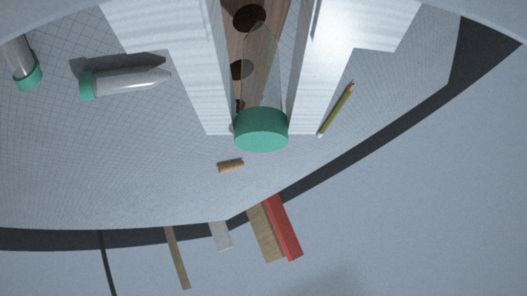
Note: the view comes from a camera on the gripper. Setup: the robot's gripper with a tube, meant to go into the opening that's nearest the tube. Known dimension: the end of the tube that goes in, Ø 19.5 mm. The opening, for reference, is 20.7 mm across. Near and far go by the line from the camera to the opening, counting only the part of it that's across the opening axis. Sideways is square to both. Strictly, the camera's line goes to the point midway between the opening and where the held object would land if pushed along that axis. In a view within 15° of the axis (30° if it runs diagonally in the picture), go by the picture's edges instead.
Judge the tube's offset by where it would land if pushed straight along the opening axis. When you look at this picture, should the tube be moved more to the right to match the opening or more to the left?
left
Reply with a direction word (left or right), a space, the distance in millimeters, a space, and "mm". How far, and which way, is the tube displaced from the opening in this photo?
right 3.7 mm
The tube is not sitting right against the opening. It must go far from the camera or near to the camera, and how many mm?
Near to the camera, by 6.9 mm.
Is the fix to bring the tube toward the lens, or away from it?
Toward the lens, 6.9 mm.
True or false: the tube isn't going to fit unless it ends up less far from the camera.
True
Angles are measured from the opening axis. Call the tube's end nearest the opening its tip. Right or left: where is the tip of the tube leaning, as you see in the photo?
right
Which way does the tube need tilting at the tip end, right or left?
Left
